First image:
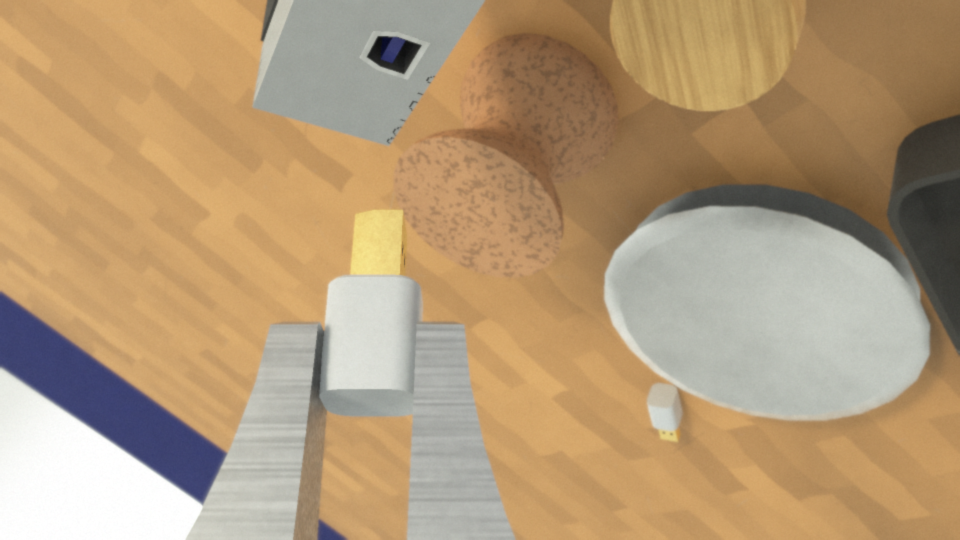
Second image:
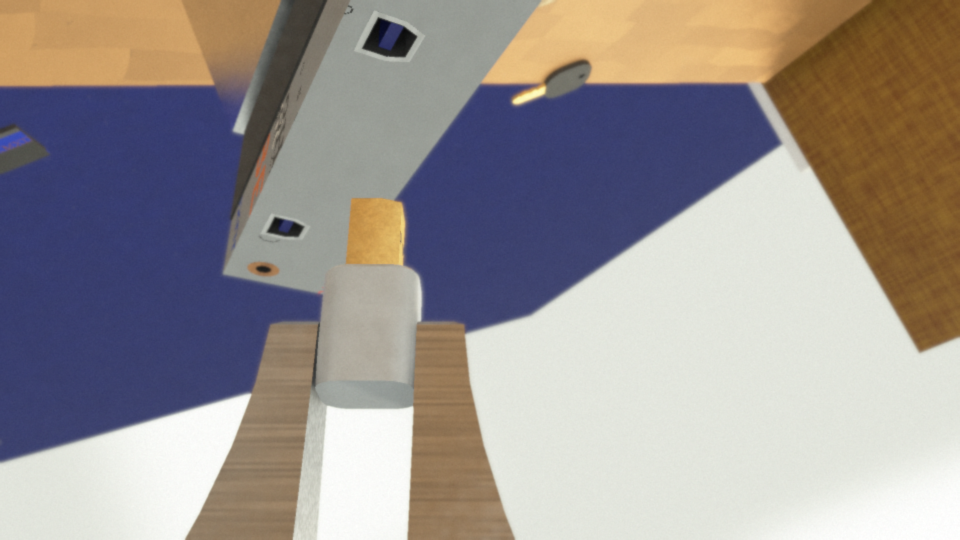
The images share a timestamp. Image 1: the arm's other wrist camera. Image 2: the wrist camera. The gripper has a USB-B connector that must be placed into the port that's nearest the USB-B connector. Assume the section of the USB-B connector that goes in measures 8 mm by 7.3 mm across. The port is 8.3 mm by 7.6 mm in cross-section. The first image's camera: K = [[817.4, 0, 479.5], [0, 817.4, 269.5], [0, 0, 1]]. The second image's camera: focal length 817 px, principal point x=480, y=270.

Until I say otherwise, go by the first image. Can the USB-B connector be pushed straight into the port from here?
Not yet. Roll the USB-B connector 26° clockwise, as seen from its back end. Then push it straight in.
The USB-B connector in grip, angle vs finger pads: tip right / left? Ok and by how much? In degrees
0°
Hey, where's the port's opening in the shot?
x=392, y=53
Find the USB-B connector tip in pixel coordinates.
x=381, y=222
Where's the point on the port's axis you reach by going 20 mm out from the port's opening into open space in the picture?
x=386, y=147
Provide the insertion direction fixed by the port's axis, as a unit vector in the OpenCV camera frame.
[0.00, -0.89, 0.47]
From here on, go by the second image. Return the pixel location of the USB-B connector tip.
x=379, y=211
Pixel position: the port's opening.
x=390, y=40
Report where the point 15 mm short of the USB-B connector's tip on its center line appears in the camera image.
x=373, y=301
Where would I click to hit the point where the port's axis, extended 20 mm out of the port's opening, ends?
x=384, y=134
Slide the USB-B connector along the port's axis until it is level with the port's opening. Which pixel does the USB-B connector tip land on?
x=390, y=40
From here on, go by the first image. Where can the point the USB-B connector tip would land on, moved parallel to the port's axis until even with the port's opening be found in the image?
x=392, y=53
